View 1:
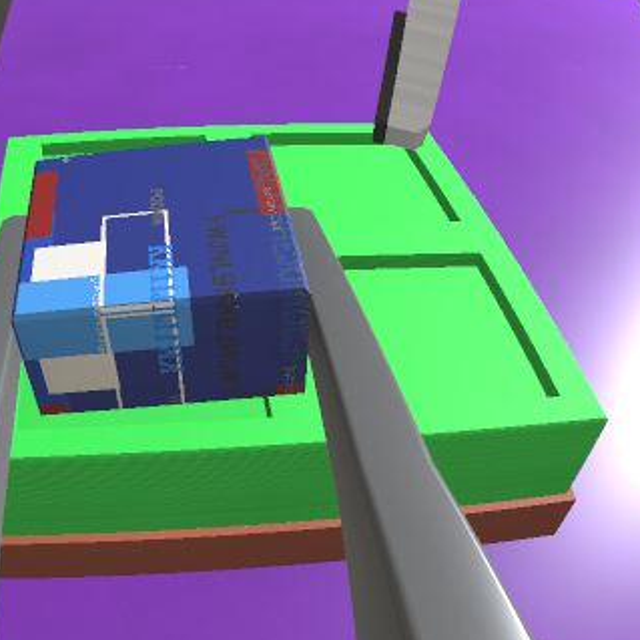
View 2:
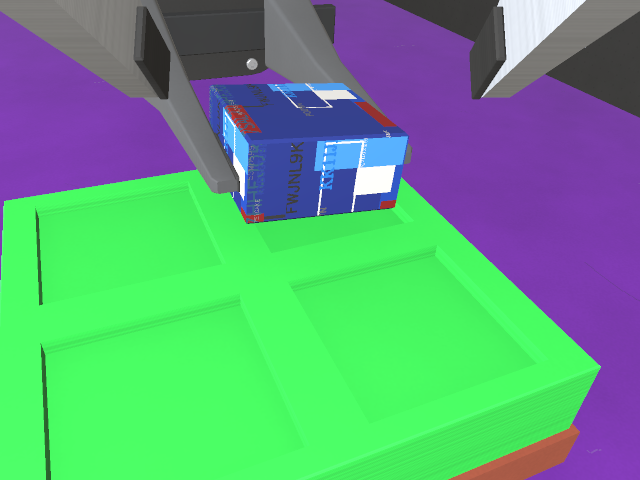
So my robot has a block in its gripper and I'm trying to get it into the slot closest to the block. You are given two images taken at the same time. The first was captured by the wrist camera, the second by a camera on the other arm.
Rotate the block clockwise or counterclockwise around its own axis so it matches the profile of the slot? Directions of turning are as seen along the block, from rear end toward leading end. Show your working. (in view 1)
Across its leading end, its midline runs from [54, 326] to [281, 305]
Matched to the slot, that would run from [53, 329] to [281, 302]
So it's rolled about 2° clockwise
=> Counterclockwise
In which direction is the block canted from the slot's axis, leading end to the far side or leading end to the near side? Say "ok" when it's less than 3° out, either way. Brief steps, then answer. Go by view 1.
If it were straight, the block would be seen about 49° from end-on
It's seen about 47° from end-on
Its rear end leans 49 - 47 = 2° to the near side, so its leading end points to the far side
=> ok
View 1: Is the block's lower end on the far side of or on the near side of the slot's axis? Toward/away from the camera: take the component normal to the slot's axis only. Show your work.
View 1: leading end at [167, 315], slot at [137, 335]
View 2: leading end at [297, 181], slot at [315, 196]
Let g be the gap along the axis, d the offset away from view 1's camera, and s the offset to the right in view 1
s ≈ 5.3 mm
In view 1 it looks 3.2 mm out along the axis: 0.74 g + 0.67 d - 0.02 s = 3.2
In view 2 it looks 4.0 mm out along the axis: 0.85 g - 0.49 d - 0.2 s = 4.0
Solving: g = 5.4 mm, d = -1.0 mm
=> Near side
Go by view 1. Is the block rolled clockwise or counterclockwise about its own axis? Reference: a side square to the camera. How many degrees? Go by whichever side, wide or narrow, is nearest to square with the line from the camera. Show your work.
Across its leading end, its midline runs from [54, 326] to [281, 305]
Square to the camera, that would run from [53, 329] to [280, 301]
So it's rolled about 3° clockwise
=> Clockwise, 3°
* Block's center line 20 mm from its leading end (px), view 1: [155, 221]
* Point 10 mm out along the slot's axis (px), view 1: [135, 291]
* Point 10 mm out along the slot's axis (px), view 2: [316, 166]
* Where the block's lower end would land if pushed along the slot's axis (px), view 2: [296, 197]
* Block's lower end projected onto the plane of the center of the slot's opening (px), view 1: [167, 339]
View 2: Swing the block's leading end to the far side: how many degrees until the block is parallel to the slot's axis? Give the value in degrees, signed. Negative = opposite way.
4
